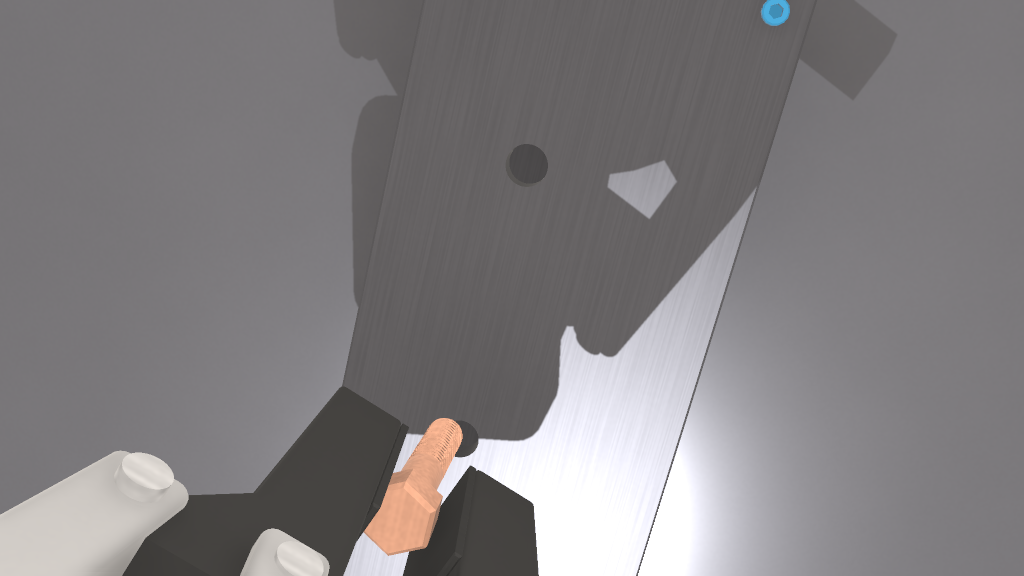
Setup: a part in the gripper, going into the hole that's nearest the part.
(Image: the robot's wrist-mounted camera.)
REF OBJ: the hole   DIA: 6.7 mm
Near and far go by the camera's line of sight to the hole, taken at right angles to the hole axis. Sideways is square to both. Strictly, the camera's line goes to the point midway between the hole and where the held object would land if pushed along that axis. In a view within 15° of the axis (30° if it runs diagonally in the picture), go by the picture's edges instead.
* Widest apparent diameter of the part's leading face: 36 px
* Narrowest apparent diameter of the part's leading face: 33 px
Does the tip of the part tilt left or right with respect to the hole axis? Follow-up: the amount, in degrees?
1.4° right
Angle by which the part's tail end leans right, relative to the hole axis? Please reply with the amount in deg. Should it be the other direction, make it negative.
-1.4
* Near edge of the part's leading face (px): [452, 419]
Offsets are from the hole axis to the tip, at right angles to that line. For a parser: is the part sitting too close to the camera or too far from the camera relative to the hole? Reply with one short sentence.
It is too close to the camera.
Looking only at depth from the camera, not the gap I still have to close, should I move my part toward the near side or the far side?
Toward the far side.
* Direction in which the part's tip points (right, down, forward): [0.13, -0.19, 0.97]
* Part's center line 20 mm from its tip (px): [417, 483]
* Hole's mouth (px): [459, 438]
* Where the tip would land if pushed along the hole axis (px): [451, 421]
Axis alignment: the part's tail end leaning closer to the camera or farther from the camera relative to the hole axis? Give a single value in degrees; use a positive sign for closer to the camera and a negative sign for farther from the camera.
1.0
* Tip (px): [445, 434]
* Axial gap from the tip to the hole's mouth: 0.58 cm
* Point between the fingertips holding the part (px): [409, 488]
